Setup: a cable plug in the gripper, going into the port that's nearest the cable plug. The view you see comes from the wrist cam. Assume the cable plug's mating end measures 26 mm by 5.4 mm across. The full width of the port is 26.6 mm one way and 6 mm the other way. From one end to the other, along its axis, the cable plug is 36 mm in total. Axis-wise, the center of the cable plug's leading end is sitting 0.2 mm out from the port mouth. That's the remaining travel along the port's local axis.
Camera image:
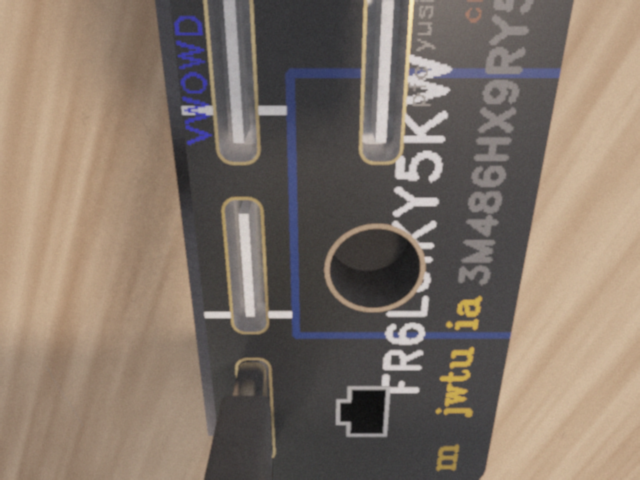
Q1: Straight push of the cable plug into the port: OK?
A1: Yes. It's lined up and straight, so slide it straight in.

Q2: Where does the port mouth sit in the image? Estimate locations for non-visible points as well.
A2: (256, 412)

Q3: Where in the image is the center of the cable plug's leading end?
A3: (255, 412)

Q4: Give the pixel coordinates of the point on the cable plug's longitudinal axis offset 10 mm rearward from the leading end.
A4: (249, 451)

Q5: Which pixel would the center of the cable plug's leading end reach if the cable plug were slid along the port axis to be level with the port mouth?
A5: (255, 412)

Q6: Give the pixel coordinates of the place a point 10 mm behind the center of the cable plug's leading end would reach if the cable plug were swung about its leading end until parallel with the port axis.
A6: (249, 451)

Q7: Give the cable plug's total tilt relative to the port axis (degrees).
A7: 0.2°
